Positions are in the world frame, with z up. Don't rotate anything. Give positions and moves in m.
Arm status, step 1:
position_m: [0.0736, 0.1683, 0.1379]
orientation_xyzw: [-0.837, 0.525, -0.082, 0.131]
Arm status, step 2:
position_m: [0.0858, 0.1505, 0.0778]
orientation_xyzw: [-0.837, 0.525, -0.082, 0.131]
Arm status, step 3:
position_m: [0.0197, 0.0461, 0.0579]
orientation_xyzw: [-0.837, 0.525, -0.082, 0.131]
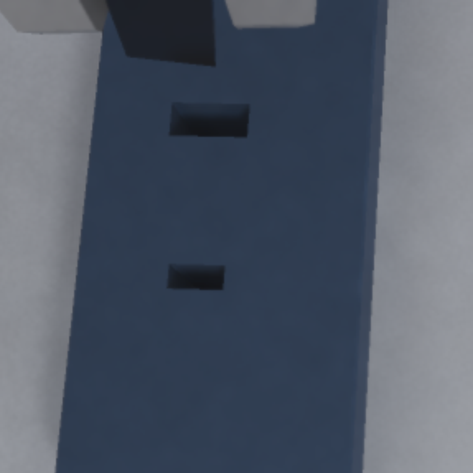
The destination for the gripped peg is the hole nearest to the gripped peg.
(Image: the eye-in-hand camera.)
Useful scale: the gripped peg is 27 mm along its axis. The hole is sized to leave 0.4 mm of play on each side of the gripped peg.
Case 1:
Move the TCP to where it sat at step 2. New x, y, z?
[0.0858, 0.1505, 0.0778]

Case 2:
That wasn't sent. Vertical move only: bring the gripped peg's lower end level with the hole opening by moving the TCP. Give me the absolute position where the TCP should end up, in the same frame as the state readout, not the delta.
[0.0197, 0.0461, 0.0461]

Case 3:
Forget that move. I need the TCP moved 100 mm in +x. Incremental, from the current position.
[0.1000, 0.0000, 0.0000]

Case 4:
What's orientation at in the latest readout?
[-0.837, 0.525, -0.082, 0.131]
